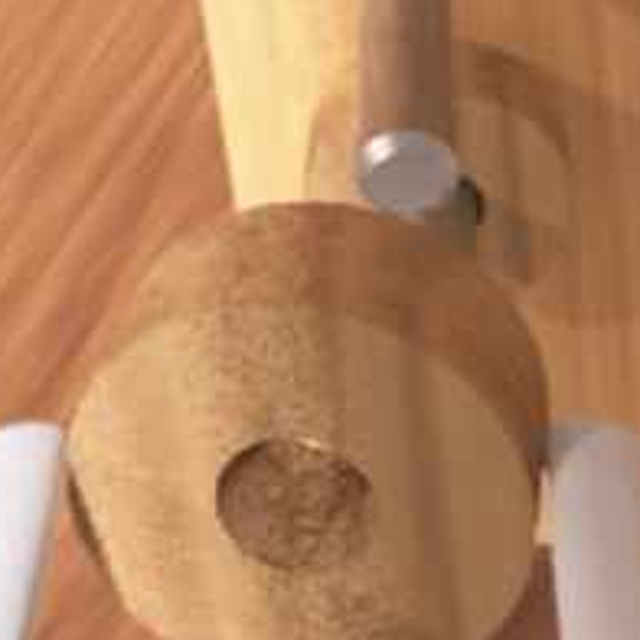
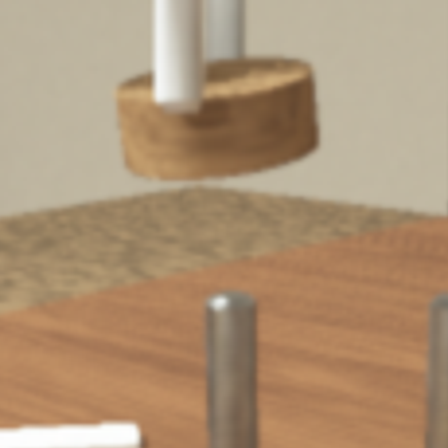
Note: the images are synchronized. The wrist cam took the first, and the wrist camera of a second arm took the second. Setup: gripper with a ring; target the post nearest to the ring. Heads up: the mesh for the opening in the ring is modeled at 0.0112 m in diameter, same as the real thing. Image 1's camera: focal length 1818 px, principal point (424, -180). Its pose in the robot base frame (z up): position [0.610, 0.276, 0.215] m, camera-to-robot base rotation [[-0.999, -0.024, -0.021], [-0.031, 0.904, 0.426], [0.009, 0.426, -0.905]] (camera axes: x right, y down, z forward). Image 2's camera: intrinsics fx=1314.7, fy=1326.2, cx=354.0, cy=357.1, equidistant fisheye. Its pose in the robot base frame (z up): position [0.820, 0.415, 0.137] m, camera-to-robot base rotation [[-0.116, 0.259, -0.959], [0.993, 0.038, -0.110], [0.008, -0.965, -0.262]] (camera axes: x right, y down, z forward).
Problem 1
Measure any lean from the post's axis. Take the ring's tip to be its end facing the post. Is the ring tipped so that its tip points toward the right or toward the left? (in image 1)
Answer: Its tip points toward the right.
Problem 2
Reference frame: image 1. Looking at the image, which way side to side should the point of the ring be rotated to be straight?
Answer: Left
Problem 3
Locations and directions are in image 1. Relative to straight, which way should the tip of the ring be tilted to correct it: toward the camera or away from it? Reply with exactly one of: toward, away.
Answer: toward
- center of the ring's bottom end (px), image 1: (331, 387)
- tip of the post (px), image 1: (407, 182)
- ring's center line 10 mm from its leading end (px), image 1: (304, 482)
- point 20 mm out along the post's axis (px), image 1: (407, 344)
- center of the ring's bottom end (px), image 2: (222, 153)
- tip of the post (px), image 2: (230, 295)
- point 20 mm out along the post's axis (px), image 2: (229, 177)
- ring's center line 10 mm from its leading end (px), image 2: (215, 92)
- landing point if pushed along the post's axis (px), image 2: (224, 302)
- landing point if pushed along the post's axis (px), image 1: (342, 181)
